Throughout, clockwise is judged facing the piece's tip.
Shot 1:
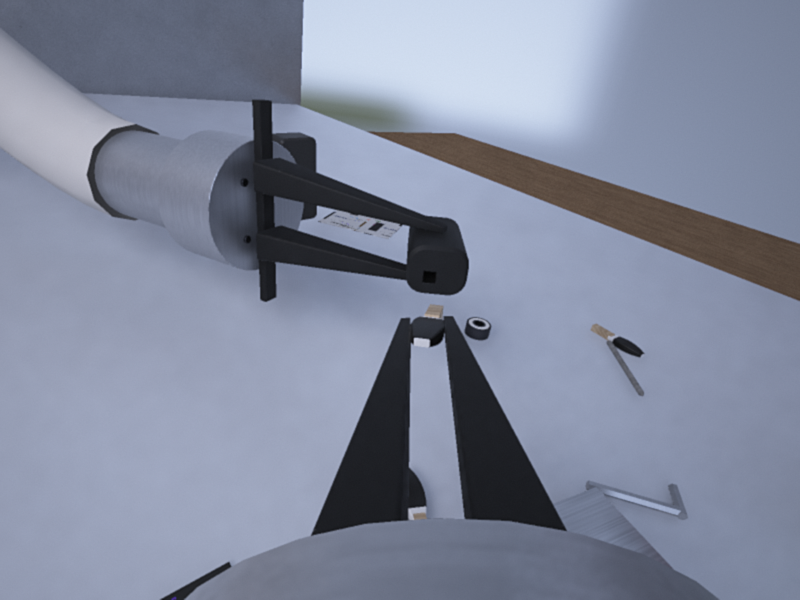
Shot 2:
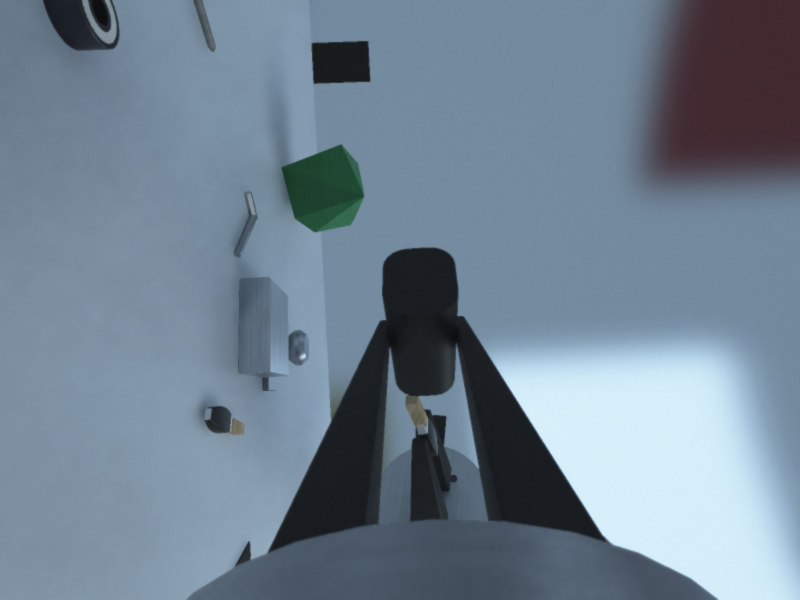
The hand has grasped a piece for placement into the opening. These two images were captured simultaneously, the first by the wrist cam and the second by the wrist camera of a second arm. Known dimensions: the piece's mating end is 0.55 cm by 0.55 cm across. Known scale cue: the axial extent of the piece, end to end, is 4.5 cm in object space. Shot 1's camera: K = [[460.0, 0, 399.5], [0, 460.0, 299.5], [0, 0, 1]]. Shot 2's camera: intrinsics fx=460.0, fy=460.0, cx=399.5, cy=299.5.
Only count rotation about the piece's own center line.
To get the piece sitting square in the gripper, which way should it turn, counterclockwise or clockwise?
clockwise

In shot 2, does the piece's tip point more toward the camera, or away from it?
toward
